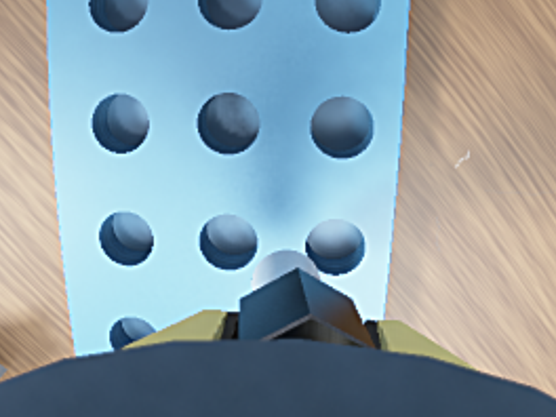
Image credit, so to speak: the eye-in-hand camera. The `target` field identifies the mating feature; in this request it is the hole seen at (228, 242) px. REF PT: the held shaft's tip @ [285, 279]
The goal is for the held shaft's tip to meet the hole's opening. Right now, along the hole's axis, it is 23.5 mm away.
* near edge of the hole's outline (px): [235, 215]
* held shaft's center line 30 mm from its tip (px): [295, 331]
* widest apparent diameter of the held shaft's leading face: 51 px
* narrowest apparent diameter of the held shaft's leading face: 47 px
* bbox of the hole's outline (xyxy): [198, 214, 257, 270]
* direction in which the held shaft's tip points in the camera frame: [-0.07, -0.35, 0.93]
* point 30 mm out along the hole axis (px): [210, 284]
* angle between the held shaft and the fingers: 8 degrees
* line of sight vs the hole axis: 21 degrees
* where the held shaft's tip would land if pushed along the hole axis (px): [289, 247]
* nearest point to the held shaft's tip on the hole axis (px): [214, 274]
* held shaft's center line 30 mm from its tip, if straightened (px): [277, 337]

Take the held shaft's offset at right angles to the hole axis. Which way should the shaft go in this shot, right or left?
It should go left.

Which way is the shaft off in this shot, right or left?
It's off to the right.

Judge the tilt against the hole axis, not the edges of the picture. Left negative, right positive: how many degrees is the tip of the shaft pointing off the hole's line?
-6°

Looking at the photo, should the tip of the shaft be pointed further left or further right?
It should be pointed further right.

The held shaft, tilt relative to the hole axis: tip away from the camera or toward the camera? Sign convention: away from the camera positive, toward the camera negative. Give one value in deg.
5

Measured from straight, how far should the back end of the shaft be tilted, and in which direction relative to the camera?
5°, away from the camera
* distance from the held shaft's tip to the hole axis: 18 mm
